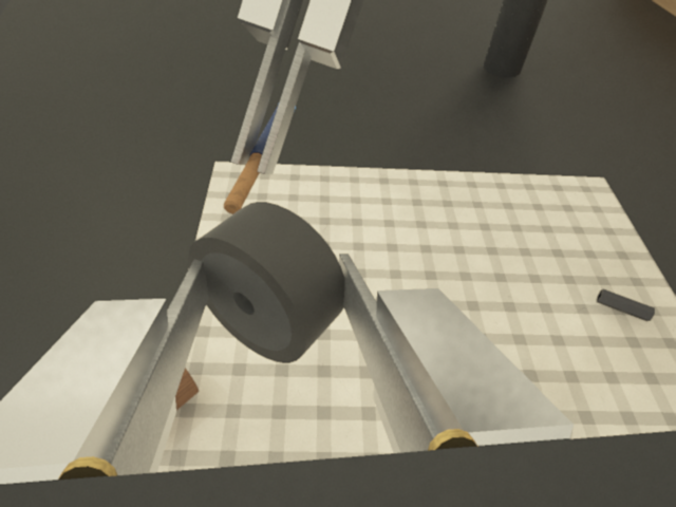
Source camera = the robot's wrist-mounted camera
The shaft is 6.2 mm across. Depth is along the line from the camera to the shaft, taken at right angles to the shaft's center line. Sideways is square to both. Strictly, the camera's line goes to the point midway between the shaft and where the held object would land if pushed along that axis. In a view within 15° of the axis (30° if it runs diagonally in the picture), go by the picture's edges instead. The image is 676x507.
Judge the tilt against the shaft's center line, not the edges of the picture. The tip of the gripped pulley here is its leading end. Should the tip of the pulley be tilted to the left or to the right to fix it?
The tip should be tilted to the left.

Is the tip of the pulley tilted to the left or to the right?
The tip is tilted to the right.

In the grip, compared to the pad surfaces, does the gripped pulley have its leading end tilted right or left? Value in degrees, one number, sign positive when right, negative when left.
41
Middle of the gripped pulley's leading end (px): (289, 263)
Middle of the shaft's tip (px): (230, 209)
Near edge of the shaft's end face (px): (232, 204)
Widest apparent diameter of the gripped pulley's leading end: 143 px
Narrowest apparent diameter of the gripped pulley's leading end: 78 px
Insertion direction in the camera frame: [0.19, -0.67, 0.71]
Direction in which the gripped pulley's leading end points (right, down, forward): [0.58, -0.54, 0.61]
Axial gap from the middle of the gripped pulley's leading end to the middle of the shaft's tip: 19.4 mm
